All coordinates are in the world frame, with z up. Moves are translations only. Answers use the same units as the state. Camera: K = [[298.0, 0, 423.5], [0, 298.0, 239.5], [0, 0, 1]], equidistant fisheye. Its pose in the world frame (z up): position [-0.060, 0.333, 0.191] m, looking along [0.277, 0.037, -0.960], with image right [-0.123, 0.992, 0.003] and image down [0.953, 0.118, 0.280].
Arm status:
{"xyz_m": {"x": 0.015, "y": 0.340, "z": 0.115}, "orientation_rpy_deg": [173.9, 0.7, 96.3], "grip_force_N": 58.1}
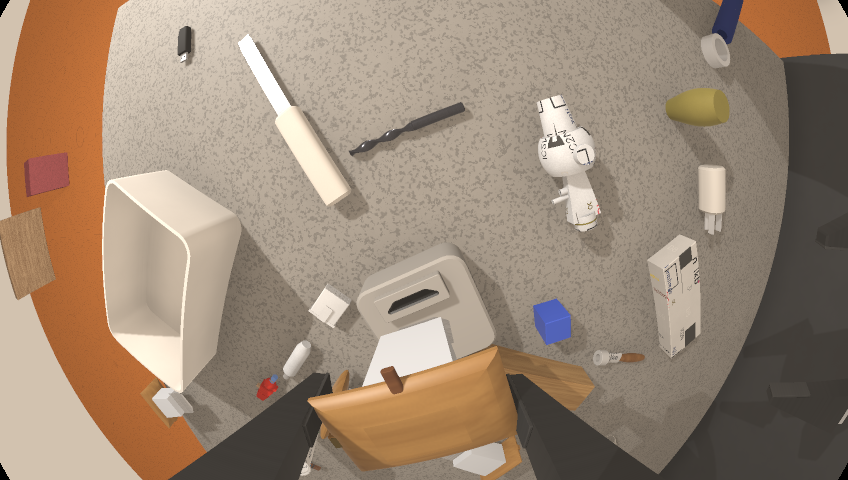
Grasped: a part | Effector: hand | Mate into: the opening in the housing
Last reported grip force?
58.1 N

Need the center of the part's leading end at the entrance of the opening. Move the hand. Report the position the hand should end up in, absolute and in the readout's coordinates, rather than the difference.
{"x": 0.016, "y": 0.336, "z": 0.087}
